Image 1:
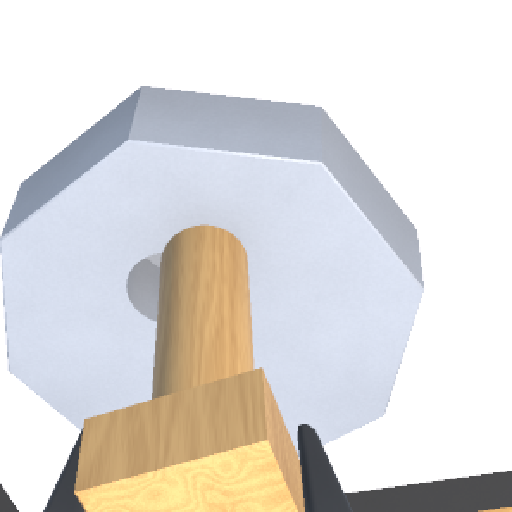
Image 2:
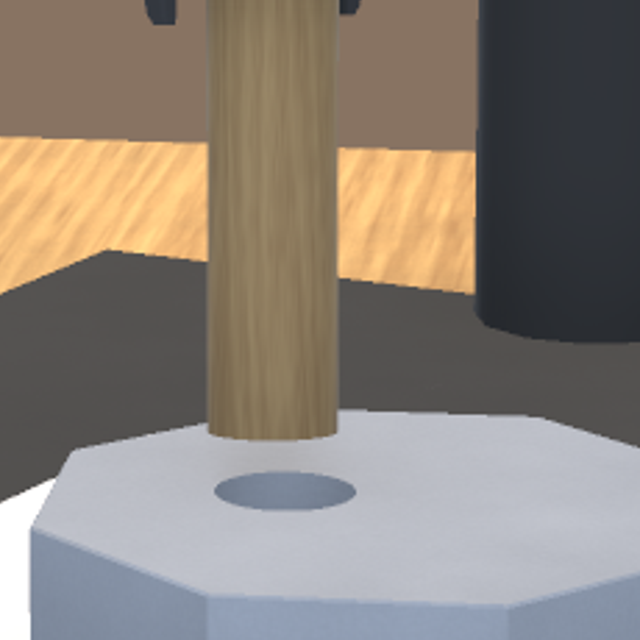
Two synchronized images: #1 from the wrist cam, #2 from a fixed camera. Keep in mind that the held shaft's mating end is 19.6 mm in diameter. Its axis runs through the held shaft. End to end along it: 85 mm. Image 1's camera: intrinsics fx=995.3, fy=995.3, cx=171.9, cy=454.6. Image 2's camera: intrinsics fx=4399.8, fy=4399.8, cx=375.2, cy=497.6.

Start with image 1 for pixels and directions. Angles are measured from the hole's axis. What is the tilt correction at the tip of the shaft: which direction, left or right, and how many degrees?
Right, 4°
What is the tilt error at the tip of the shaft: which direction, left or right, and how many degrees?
Left, 4°
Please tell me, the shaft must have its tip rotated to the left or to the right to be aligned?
To the right.
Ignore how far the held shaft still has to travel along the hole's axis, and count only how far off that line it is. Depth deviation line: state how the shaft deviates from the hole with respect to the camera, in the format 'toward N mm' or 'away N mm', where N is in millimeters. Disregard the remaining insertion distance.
toward 12.4 mm
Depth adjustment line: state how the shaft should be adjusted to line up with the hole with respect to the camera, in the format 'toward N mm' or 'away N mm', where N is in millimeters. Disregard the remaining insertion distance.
away 12.4 mm
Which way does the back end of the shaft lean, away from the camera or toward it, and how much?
Toward the camera, 6 degrees.
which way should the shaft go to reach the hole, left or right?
left
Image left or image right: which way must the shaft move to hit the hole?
Image left
